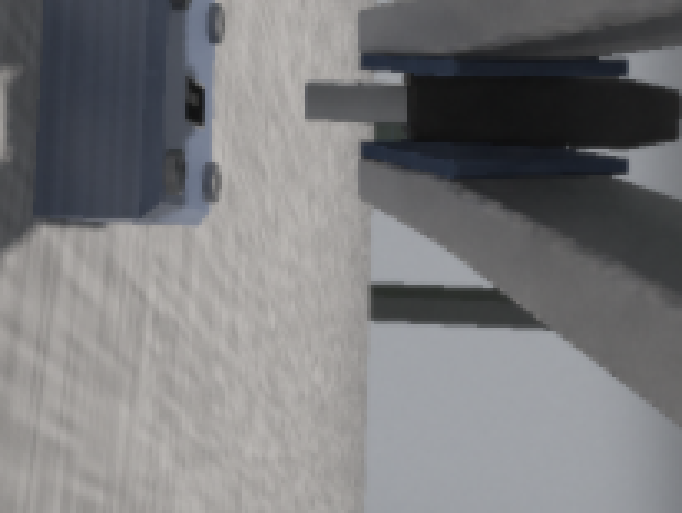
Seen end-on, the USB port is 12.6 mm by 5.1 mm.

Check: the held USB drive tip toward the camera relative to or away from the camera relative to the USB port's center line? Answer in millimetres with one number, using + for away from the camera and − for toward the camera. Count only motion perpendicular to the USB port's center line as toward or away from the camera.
-0.2

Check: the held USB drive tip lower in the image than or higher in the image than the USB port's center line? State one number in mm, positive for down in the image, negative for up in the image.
-0.7

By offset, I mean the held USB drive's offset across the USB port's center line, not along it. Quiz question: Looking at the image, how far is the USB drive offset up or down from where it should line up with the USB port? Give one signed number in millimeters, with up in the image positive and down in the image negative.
+0.7 mm

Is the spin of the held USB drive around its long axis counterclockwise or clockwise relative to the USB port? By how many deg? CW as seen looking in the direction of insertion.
9° counterclockwise

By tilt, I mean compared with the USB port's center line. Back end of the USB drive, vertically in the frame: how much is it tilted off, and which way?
2°, down

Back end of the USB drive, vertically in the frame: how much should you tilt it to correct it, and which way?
2°, up

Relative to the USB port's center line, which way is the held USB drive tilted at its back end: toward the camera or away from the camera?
Away

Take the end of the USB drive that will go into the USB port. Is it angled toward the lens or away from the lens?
Toward the lens
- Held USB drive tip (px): x=305, y=99
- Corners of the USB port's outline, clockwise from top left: x=186, y=76, x=205, y=89, x=203, y=128, x=185, y=118
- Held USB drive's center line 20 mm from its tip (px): x=474, y=105
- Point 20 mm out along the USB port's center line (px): x=359, y=105
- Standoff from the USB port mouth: 13.6 mm
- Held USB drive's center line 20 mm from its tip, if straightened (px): x=475, y=100
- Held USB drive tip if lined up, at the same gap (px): x=305, y=104
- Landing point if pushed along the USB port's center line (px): x=195, y=97
